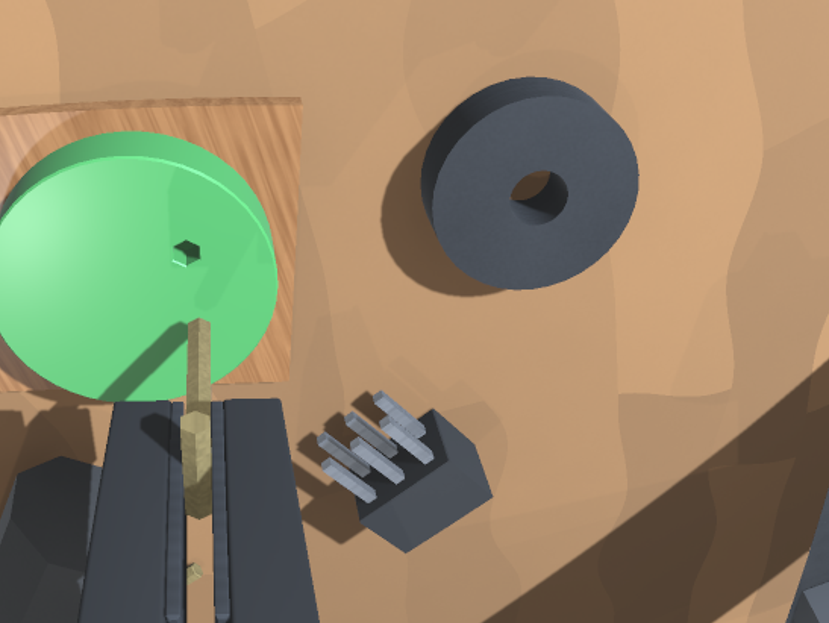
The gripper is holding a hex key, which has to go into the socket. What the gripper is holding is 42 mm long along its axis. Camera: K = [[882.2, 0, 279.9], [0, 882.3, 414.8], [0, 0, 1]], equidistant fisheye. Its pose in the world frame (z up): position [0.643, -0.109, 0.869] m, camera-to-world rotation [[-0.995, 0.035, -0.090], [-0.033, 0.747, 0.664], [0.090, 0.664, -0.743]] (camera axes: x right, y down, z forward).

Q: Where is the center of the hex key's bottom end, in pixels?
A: [199, 326]
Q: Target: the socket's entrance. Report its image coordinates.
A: [186, 253]
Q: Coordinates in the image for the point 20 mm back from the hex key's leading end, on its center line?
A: [198, 402]
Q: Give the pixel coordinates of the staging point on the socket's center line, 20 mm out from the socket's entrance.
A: [186, 322]
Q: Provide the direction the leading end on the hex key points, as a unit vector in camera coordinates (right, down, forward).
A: [-0.07, -0.66, 0.74]
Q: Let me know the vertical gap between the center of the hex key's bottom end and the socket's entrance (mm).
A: 4.4 mm
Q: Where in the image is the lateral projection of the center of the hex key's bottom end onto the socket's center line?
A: [186, 267]
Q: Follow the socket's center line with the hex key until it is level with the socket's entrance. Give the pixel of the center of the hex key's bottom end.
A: [198, 312]
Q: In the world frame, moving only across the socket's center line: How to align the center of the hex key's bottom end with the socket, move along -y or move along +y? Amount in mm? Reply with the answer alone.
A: -y, 12.2 mm
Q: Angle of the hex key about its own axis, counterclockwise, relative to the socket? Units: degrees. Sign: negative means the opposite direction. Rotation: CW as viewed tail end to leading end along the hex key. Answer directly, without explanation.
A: 0
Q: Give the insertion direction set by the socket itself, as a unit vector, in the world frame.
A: [0.00, 0.00, -1.00]
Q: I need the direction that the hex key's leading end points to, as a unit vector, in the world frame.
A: [-0.02, 0.00, -1.00]
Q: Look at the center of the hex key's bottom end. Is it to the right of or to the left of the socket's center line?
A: Right
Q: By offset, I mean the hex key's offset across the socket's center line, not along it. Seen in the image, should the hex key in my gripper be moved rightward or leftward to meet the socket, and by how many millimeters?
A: Leftward, 2.0 mm
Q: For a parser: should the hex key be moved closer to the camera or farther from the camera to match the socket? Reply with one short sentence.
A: It should be moved closer to the camera.
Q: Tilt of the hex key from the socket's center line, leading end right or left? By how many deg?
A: Right, 1°
